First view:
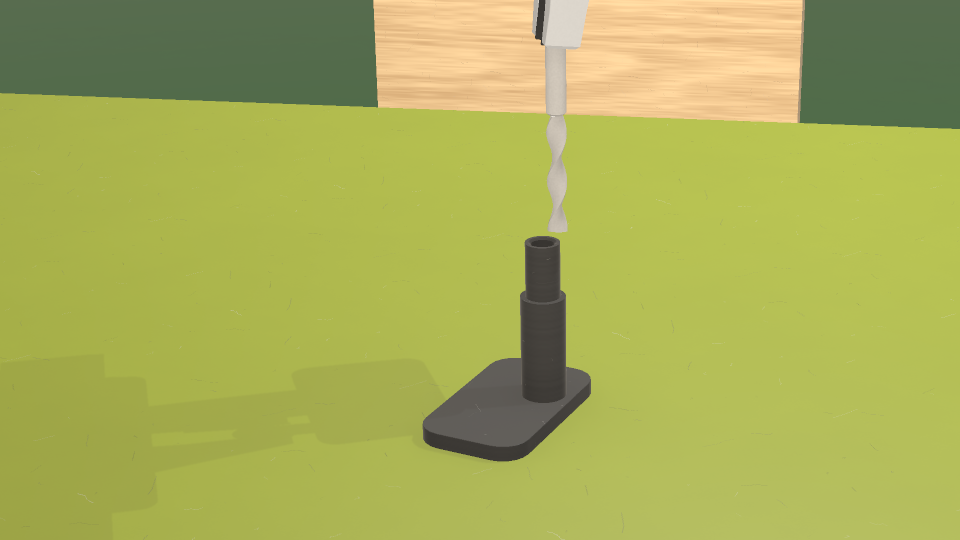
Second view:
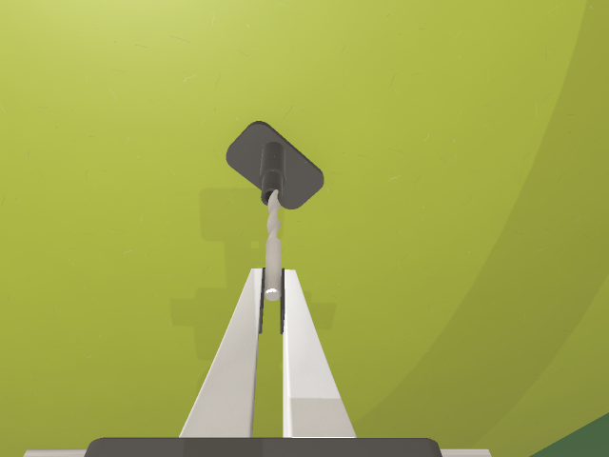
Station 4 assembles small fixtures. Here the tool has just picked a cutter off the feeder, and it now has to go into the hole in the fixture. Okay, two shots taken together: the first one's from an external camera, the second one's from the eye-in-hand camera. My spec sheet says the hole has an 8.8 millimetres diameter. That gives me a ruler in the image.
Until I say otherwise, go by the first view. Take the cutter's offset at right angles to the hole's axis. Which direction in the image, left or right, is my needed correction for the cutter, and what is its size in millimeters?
Left, 5.6 mm
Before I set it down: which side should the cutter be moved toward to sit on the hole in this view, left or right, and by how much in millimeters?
Left, 5.6 millimeters
